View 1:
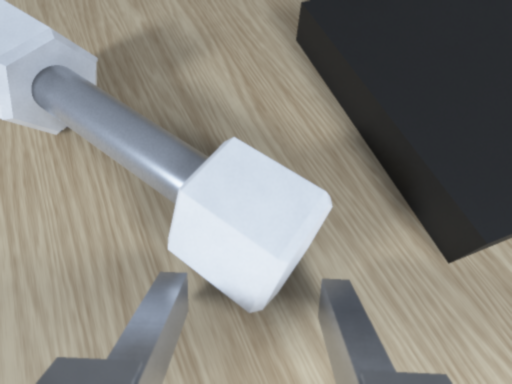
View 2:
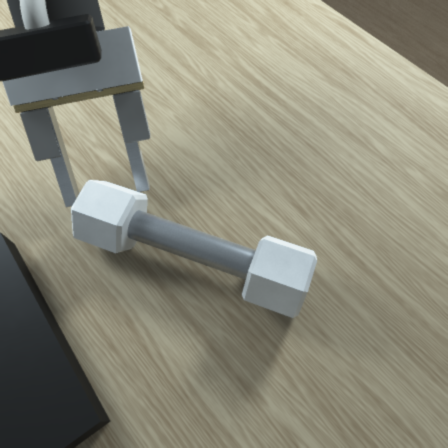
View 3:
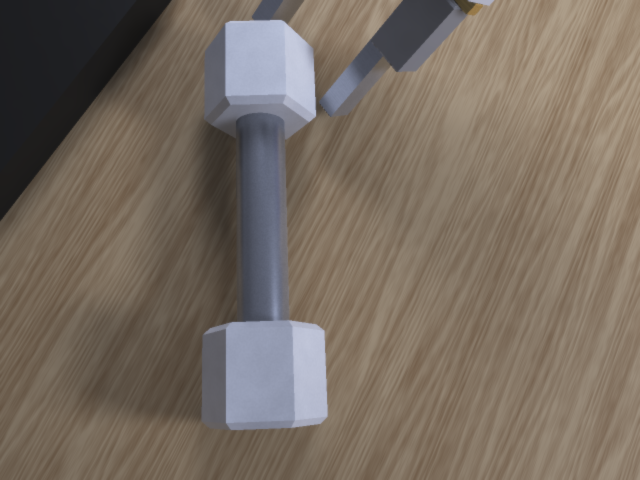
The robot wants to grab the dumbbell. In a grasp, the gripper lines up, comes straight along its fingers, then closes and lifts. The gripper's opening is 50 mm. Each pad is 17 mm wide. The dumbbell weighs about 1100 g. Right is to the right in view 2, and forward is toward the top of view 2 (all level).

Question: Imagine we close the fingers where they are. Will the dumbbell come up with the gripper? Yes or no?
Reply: No
